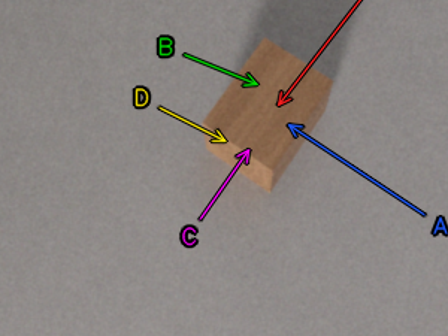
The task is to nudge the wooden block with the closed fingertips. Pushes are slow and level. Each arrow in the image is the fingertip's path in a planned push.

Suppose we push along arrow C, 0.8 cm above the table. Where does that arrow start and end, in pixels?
From [200, 219] to [248, 150]

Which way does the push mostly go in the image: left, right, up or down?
up

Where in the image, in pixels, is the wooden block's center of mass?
[267, 116]

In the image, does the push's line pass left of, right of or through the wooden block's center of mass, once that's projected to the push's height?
Through it

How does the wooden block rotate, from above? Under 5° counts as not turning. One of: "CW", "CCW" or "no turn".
no turn
